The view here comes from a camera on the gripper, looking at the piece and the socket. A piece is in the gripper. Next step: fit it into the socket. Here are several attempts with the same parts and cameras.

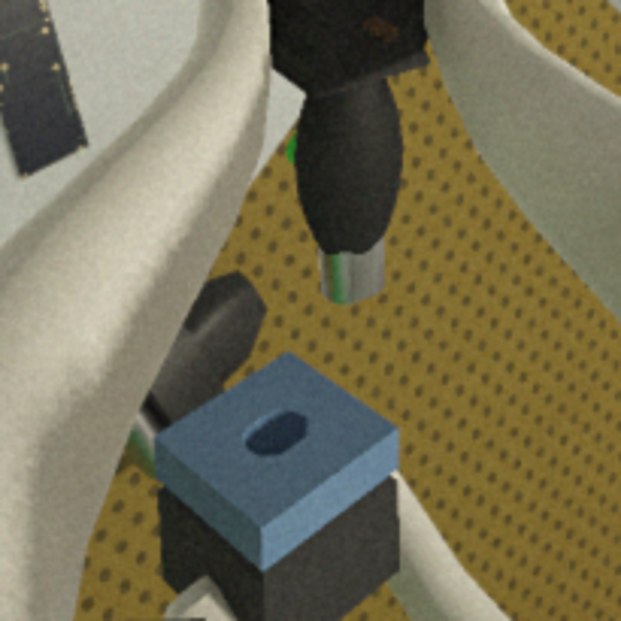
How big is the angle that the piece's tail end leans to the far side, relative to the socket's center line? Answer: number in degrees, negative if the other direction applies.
2

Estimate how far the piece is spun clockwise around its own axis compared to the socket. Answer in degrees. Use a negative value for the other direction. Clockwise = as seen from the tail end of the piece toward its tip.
13

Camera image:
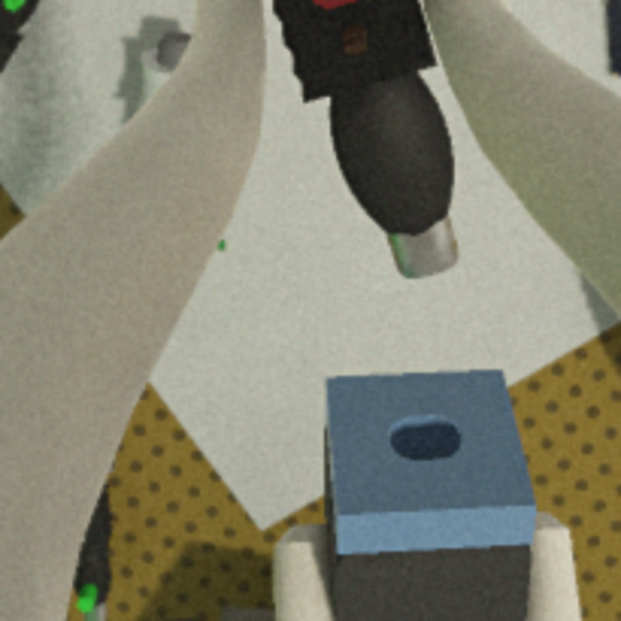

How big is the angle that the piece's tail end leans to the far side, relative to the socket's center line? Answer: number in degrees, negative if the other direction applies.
1

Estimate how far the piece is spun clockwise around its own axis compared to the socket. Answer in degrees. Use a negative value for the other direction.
0

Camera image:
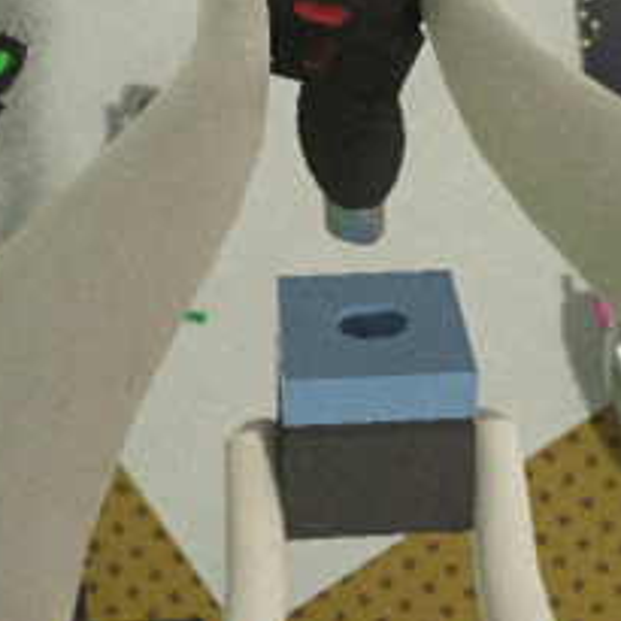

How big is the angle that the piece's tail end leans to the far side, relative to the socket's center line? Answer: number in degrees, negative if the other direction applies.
-17

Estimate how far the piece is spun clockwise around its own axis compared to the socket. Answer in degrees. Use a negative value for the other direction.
26

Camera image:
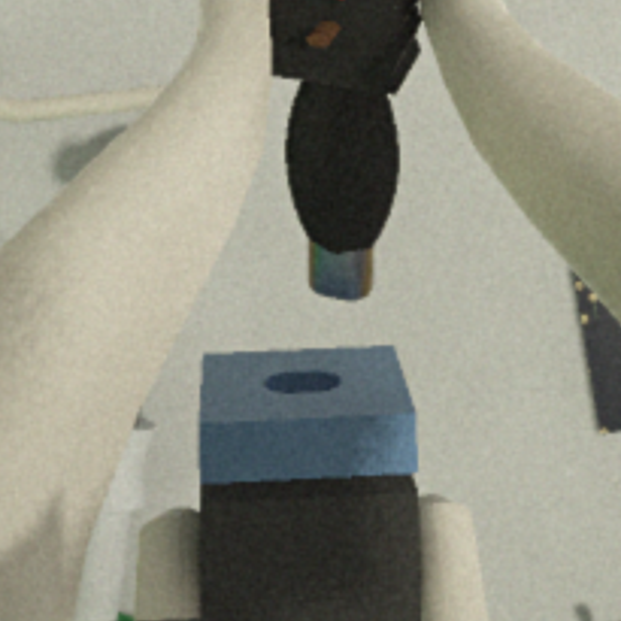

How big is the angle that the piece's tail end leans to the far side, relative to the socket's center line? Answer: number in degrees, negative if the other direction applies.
-18

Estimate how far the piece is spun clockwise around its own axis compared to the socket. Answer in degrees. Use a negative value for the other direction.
22
